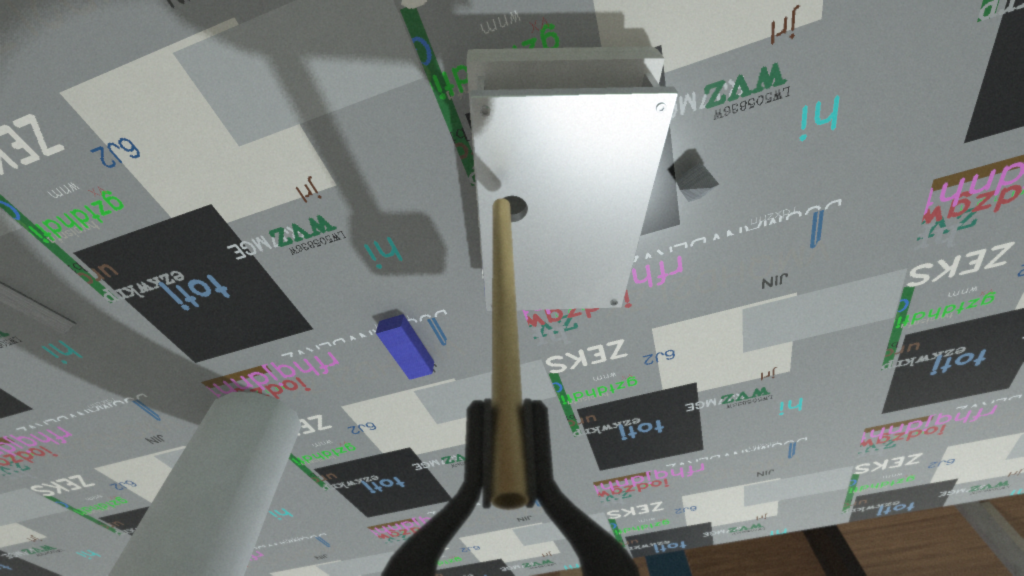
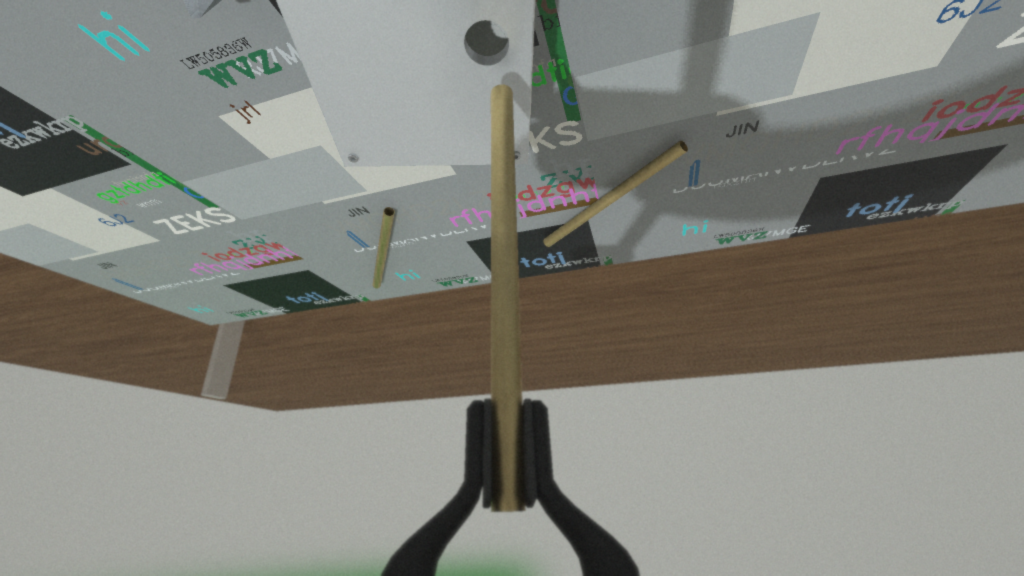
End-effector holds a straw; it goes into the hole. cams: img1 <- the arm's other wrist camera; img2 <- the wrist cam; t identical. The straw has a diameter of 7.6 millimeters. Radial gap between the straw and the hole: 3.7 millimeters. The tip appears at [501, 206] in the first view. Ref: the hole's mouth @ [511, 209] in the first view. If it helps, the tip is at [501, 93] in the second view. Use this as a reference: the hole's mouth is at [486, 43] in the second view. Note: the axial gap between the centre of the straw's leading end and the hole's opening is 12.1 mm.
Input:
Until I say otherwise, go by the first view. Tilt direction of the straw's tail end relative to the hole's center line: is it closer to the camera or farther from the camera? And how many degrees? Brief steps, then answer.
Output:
If it were straight, the straw would be seen about 35° from end-on
It's seen about 27° from end-on
Its tail end leans 35 - 27 = 8° closer to the camera, so its tip points farther from the camera
Answer: Closer, 8 deg
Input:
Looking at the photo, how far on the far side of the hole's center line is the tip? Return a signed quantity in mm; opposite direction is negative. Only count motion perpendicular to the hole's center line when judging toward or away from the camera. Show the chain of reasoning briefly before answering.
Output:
The first view: tip at [501, 206], hole at [511, 209]
The second view: tip at [501, 93], hole at [486, 43]
Let g be the gap along the axis, d the offset away from the first view's camera, and s the offset to the right in the first view
s ≈ -4.6 mm
In the first view it looks -1.5 mm out along the axis: 0.59 g + 0.81 d + 0.02 s = -1.5
In the second view it looks 14.6 mm out along the axis: 0.47 g - 0.88 d + 0.08 s = 14.6
Solving: g = 12.1 mm, d = -10.5 mm
Answer: -10.5
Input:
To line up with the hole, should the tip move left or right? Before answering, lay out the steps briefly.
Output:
Tip at [501, 206], hole at [511, 209]
Gap along the axis ≈ 12.1 mm
Pushed straight in, it lands at [500, 190]
Its miss has a component of 10.0 px left
Scale that way ≈ 2.18 px/mm
Offset = 10.0 / 2.18 = 4.6 mm
Answer: Right
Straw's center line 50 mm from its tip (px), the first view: [503, 275]
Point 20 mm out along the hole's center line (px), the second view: [486, 78]
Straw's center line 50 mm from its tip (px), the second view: [503, 216]
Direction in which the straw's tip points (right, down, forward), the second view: [-0.02, -0.91, 0.42]
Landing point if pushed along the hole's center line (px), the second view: [501, 73]
